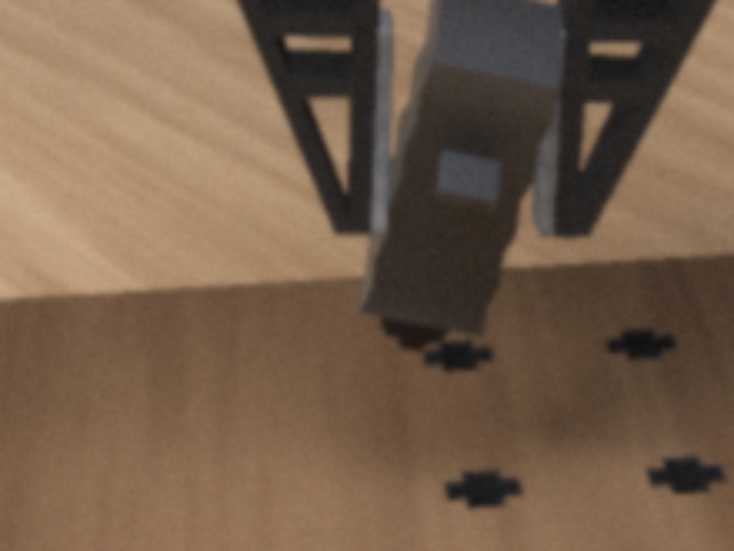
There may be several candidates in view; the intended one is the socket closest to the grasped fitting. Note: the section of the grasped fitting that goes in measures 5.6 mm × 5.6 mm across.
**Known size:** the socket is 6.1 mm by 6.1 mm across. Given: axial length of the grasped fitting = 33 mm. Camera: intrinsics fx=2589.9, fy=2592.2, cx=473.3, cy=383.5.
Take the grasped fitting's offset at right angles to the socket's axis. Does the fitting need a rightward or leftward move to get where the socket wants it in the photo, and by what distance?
Rightward, 6 mm

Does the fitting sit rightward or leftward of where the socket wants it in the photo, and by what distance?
Leftward, 6 mm

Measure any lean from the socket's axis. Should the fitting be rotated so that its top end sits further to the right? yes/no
no

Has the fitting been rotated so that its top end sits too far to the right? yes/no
yes

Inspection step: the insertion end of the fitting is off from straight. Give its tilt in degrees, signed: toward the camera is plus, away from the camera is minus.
-21.5°
